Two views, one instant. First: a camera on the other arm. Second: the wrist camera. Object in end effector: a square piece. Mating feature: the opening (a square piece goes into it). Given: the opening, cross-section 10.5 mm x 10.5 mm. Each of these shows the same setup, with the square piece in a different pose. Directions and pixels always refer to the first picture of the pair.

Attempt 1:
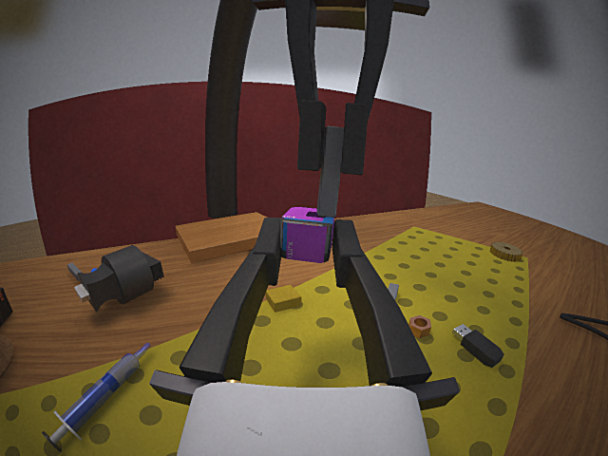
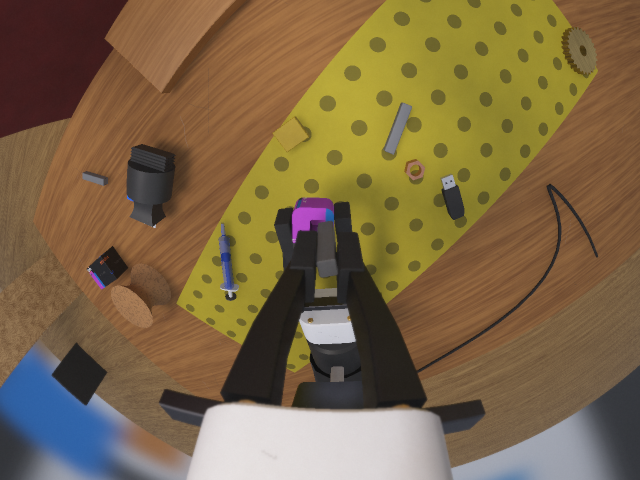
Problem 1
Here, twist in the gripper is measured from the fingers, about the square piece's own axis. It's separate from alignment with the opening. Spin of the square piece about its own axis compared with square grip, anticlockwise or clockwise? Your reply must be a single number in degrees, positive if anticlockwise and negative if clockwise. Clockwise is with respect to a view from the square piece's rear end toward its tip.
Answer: 13

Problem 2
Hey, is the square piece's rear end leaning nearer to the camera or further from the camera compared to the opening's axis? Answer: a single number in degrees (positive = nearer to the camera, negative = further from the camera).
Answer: -1

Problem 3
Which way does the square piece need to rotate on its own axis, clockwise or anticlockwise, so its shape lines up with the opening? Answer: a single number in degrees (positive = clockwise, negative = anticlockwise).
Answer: 13

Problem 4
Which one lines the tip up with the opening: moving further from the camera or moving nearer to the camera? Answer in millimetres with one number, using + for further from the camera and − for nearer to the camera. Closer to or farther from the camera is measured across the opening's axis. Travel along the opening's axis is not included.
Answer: 0.4

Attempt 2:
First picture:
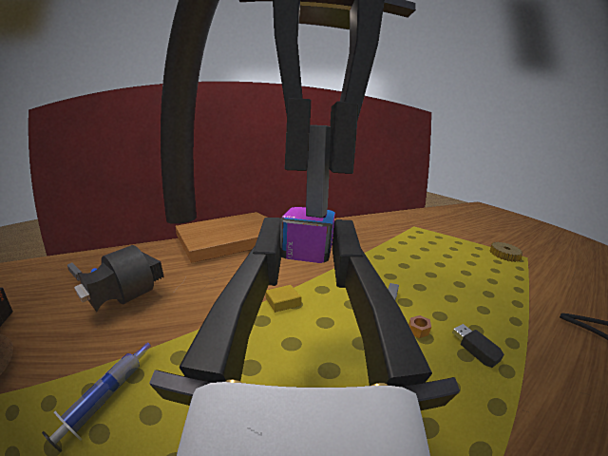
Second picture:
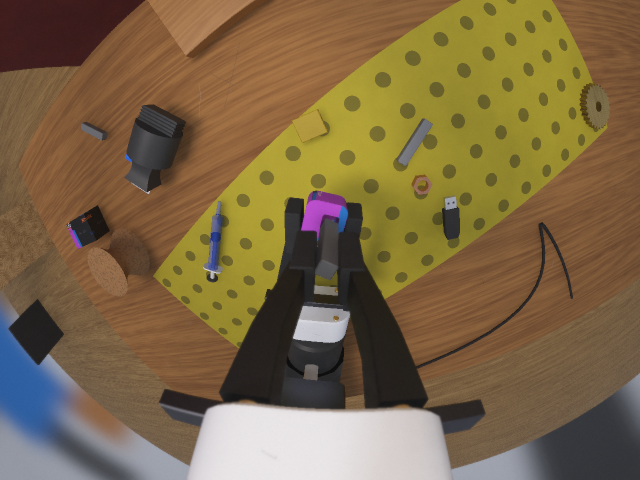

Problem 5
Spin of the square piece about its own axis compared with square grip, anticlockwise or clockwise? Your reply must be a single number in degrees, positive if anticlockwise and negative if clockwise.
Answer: -24

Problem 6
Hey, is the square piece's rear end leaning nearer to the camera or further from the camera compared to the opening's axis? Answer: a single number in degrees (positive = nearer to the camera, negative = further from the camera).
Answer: 2

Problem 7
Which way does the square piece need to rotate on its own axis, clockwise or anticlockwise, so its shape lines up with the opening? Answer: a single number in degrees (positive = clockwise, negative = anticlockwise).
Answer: -13

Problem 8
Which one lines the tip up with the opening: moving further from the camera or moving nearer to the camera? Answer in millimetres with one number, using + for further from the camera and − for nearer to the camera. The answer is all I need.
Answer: 1.9
